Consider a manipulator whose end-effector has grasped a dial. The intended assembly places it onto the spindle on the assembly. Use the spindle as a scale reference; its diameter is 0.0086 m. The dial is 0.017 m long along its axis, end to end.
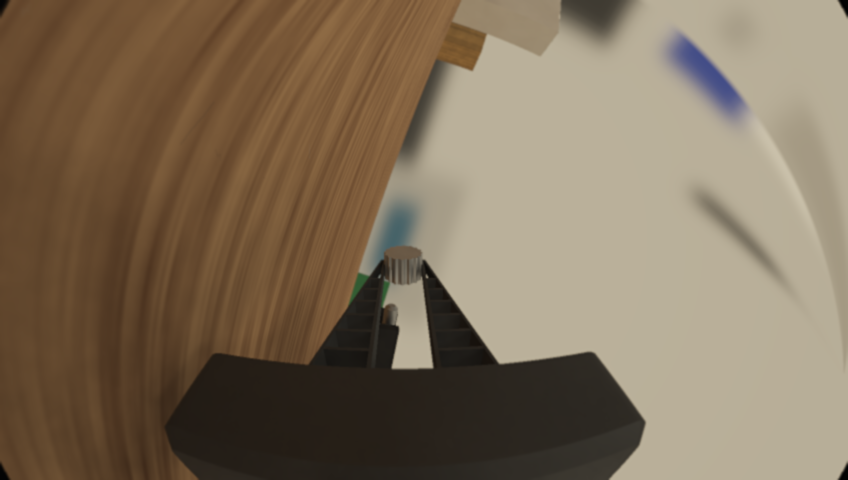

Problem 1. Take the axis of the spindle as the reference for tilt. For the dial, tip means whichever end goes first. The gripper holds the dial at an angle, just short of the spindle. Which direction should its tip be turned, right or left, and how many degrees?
Left, 11 degrees

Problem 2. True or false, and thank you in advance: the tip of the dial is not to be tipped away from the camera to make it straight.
True

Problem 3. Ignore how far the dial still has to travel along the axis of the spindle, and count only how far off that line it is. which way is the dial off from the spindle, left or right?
right

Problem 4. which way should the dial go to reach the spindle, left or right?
left

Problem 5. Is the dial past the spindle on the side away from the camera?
Yes

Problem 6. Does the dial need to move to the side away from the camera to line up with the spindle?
No

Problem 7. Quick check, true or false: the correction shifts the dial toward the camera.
True
